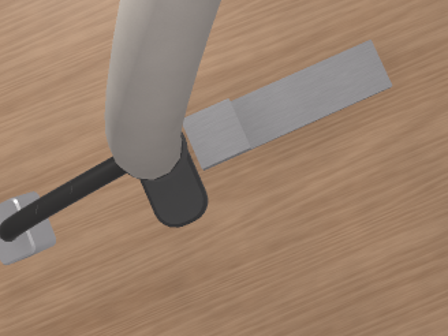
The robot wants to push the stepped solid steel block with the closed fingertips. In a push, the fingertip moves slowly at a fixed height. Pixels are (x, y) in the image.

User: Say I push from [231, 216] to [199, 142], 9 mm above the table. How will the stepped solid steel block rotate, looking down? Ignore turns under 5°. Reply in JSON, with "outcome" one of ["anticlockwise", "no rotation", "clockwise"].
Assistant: {"outcome": "clockwise"}
